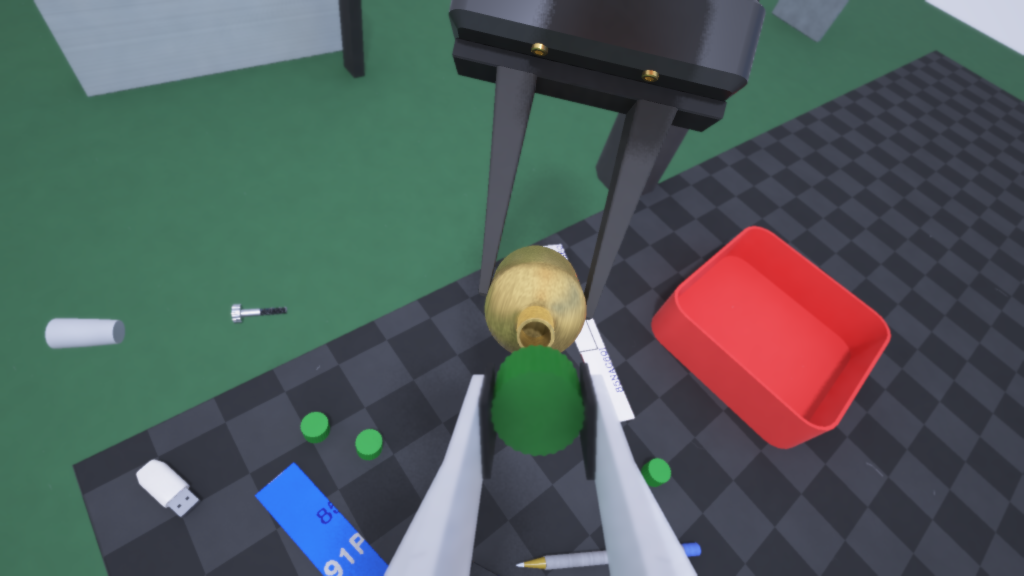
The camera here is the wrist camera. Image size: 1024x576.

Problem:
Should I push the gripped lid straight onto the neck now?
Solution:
Yes. It's lined up and straight, so push it straight on.
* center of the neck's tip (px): (535, 336)
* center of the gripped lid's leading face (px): (537, 383)
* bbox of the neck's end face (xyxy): [516, 318, 554, 354]
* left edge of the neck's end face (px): (516, 336)
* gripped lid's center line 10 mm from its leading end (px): (537, 406)
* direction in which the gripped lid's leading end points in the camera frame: [0.05, -0.25, 0.97]
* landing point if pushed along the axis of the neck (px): (536, 336)
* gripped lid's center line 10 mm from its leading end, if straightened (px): (537, 406)
